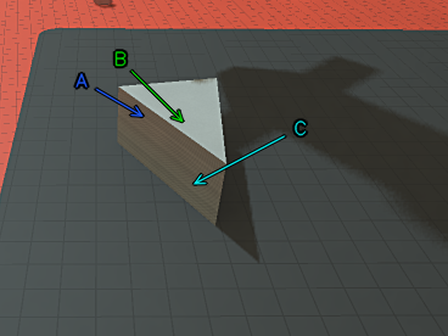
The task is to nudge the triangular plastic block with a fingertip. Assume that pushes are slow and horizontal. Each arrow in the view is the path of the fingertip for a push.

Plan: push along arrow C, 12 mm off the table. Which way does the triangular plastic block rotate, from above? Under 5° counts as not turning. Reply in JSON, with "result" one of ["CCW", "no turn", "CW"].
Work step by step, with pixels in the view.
The push goes from [284, 136] to [194, 183].
In the view, it goes mostly left.
The center of mass is at [181, 134]. Projected to the push's height, it's at [180, 139].
The push's line passes below the center of mass.
Pushing left, below the center of mass, turns it clockwise.
Answer: {"result": "CW"}
